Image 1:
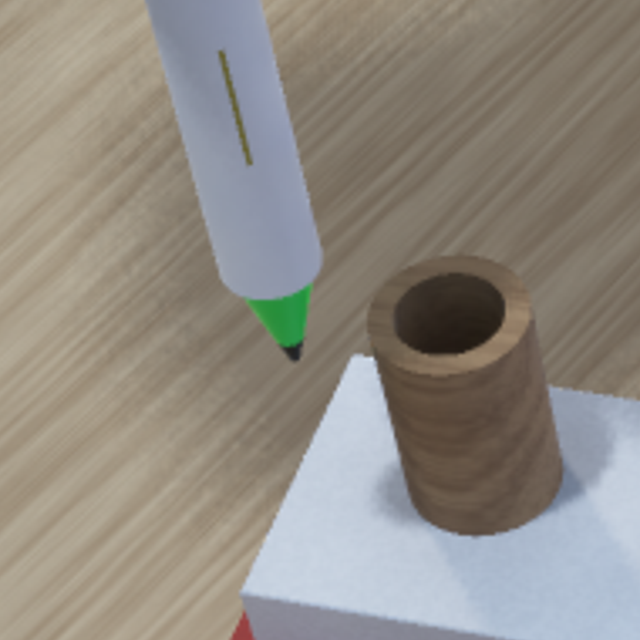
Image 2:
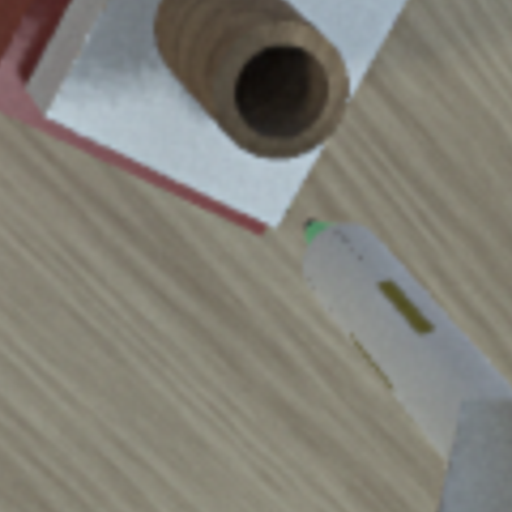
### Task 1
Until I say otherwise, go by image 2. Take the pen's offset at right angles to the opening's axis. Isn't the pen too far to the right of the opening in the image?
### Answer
Yes
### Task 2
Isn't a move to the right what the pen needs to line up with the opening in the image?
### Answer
No
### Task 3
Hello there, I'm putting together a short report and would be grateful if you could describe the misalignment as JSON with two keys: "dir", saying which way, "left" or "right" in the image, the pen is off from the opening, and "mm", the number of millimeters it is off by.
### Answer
{"dir": "right", "mm": 0.9}
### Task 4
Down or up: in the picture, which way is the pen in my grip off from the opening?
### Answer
down
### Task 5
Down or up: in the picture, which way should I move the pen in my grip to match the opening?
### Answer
up
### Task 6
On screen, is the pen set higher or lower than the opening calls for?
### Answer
lower
